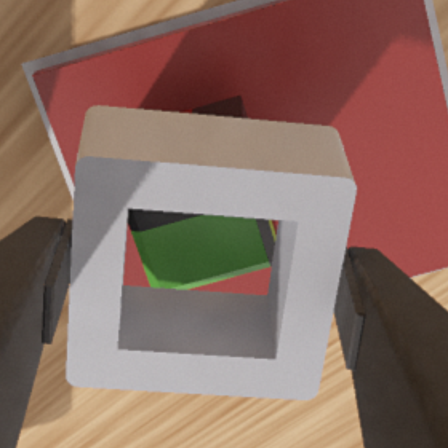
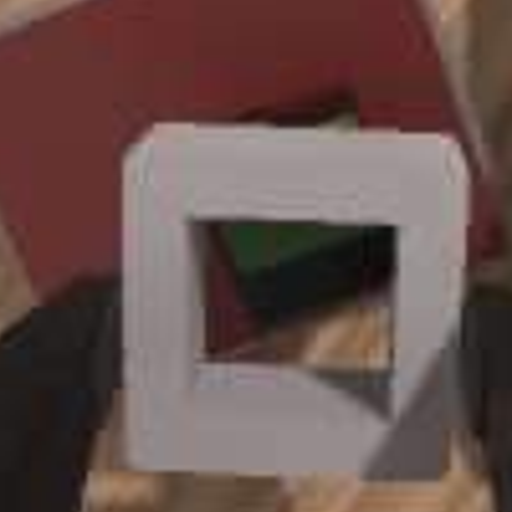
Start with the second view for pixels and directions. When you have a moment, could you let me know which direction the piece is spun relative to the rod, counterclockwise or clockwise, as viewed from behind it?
Clockwise
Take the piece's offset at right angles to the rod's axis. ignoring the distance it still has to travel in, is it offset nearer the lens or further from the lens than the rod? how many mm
further from the lens, 3 mm
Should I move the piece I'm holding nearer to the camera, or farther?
I should move it nearer.
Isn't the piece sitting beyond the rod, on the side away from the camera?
Yes
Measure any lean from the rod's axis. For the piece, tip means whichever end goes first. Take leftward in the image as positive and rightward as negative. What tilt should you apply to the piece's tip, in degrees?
2°
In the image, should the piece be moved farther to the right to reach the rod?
Yes
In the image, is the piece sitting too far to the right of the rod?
No
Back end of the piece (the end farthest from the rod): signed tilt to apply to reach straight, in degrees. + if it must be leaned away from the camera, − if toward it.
6°
